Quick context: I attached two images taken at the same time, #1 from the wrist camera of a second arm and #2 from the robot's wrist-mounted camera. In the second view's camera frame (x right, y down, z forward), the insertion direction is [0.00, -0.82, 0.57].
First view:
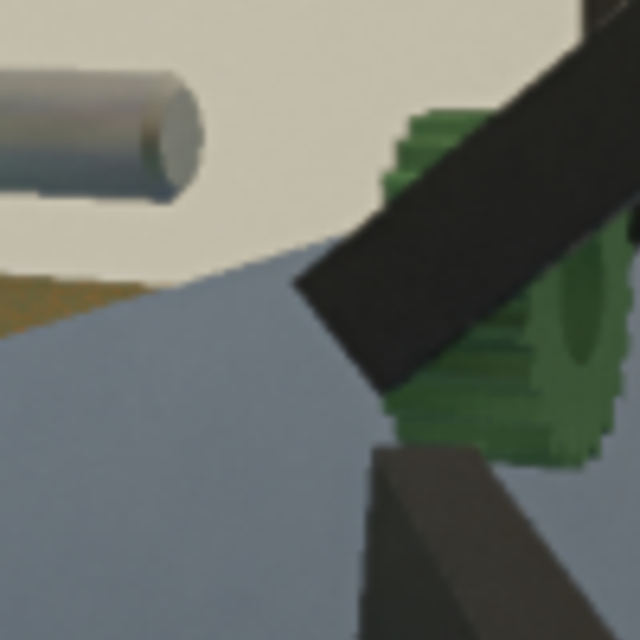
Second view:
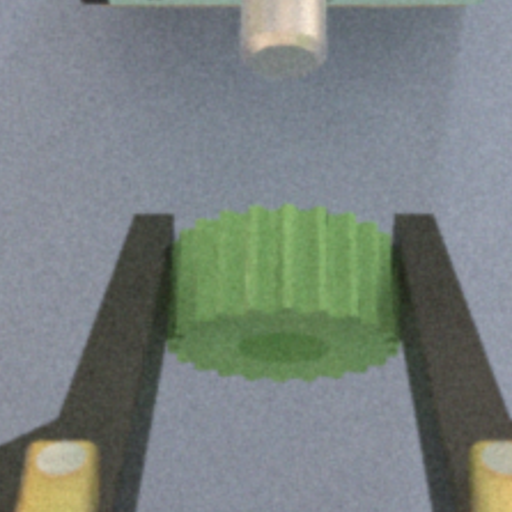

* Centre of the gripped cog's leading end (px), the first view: (428, 281)
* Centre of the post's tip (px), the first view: (182, 138)
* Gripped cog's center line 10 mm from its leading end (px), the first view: (538, 288)
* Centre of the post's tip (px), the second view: (283, 62)
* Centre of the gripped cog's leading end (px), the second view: (284, 250)
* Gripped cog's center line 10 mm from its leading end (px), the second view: (283, 320)
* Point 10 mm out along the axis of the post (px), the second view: (283, 124)
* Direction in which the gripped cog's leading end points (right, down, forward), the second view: [0.01, -0.82, 0.57]
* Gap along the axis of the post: 23.7 mm
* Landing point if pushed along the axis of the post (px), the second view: (284, 103)
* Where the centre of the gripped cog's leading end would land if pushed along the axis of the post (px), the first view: (185, 264)
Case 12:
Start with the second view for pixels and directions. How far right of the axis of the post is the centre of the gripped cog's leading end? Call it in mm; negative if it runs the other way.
0.1
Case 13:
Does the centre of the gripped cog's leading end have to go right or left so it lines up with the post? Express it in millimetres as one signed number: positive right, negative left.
-0.1
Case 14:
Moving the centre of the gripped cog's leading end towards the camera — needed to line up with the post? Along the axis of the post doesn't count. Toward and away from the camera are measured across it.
Yes
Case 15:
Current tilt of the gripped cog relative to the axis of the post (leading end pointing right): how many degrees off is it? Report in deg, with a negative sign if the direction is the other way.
0.3
